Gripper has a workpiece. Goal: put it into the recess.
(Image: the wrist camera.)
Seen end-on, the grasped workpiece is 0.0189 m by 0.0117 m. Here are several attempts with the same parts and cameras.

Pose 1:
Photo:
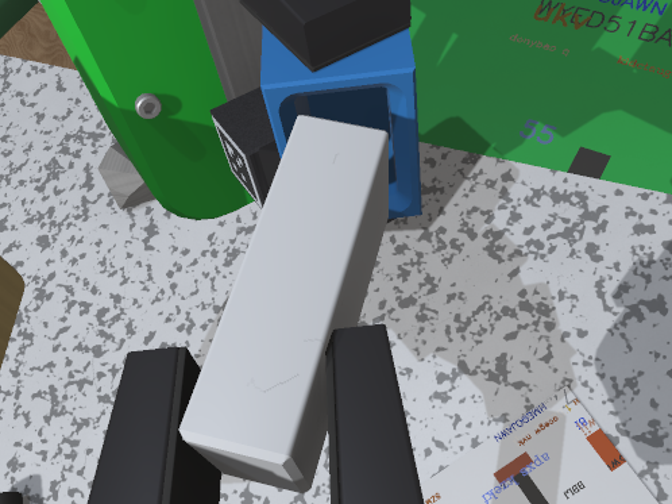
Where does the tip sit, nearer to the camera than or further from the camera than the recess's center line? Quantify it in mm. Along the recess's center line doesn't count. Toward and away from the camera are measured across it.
Nearer, 2 mm
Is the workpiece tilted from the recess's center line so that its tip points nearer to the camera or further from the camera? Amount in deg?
Nearer, 10.1°
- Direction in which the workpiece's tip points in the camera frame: [0.23, -0.89, 0.39]
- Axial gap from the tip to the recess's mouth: 3 mm

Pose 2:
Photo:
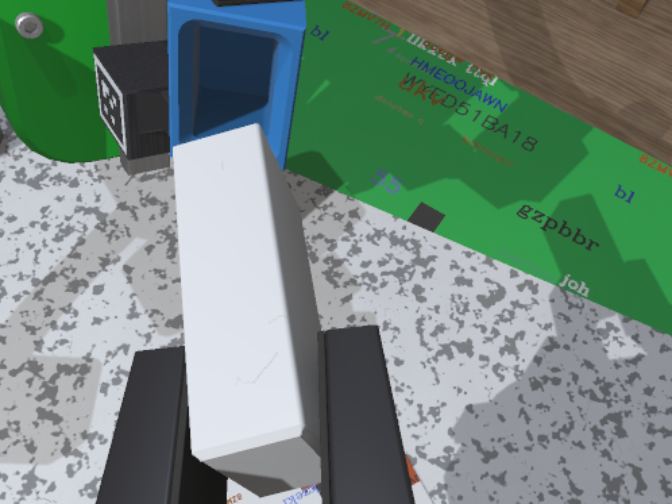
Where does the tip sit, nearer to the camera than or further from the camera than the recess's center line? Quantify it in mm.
Nearer, 1 mm
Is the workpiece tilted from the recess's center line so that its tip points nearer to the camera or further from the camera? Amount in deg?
Nearer, 7.9°
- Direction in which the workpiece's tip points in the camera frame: [-0.20, -0.86, 0.47]
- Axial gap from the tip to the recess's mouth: 20 mm

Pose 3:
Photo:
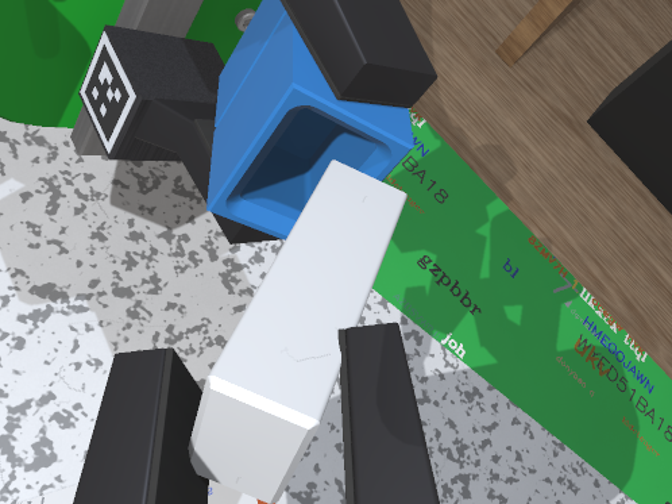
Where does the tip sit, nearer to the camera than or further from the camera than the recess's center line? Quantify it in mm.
Further, 5 mm
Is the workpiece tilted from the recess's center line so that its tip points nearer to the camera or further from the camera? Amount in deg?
Further, 11.4°
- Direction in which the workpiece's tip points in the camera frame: [0.23, -0.68, 0.70]
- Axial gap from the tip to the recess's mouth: 4 mm
